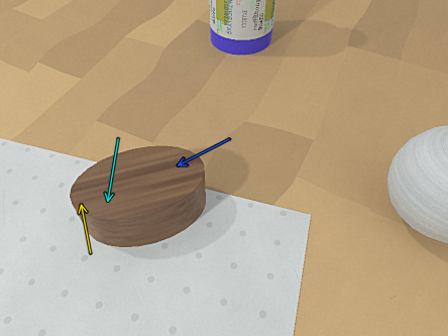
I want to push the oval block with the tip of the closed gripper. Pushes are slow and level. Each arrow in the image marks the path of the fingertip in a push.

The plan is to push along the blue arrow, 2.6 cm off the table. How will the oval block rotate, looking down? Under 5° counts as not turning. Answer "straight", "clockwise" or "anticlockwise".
straight
